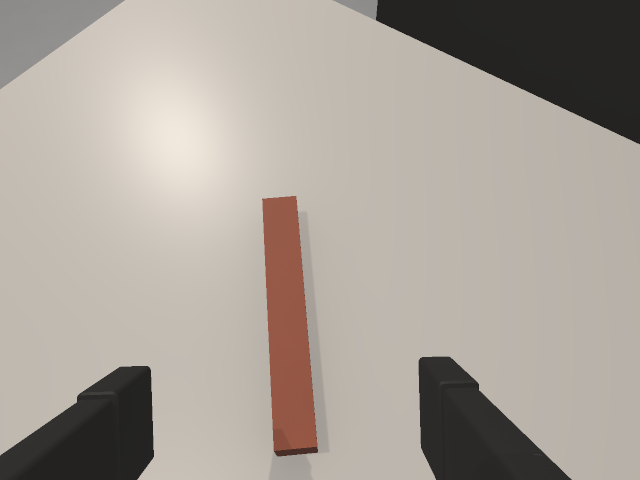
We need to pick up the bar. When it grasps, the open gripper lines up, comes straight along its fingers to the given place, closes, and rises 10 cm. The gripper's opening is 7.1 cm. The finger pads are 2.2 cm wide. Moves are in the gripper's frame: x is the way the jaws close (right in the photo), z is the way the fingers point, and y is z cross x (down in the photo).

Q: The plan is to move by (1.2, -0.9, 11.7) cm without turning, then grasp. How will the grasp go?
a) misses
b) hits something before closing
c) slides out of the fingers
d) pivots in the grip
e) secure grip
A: e

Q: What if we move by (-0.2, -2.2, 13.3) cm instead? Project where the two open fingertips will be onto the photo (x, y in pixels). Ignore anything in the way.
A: (227, 284) and (365, 280)

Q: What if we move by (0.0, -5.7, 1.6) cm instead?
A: (163, 201) and (403, 193)

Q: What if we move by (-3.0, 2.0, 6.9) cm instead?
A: (133, 406) and (313, 401)

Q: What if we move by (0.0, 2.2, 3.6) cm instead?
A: (188, 443) and (400, 436)
